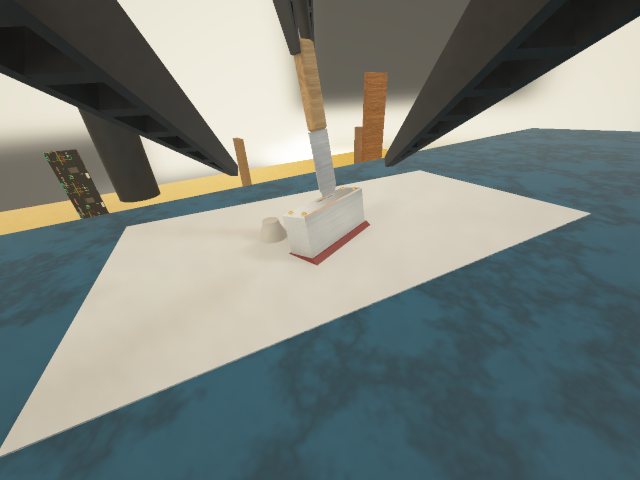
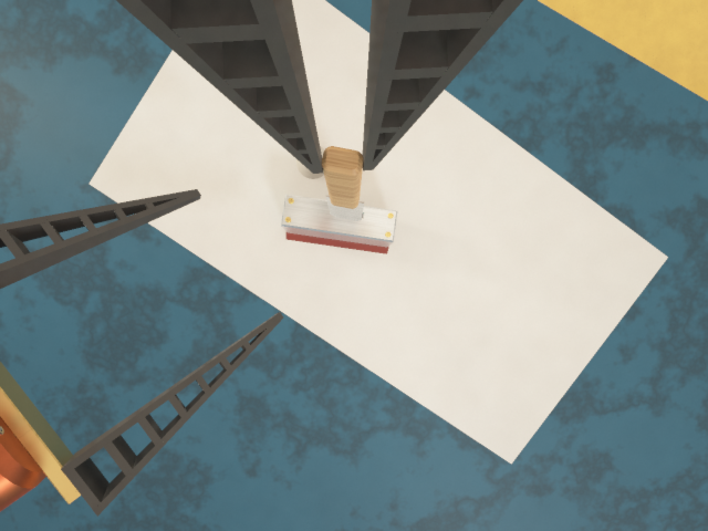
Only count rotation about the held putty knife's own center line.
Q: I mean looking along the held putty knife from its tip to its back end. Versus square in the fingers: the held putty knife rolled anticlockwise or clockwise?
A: Anticlockwise

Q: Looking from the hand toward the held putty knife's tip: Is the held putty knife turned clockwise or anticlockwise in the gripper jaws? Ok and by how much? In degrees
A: 14° clockwise

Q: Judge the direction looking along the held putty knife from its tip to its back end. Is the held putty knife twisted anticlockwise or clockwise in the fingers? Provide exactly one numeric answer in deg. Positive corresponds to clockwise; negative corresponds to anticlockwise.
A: -14

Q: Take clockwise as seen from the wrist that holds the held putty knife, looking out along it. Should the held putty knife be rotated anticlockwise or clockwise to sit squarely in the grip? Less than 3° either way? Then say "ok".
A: Anticlockwise
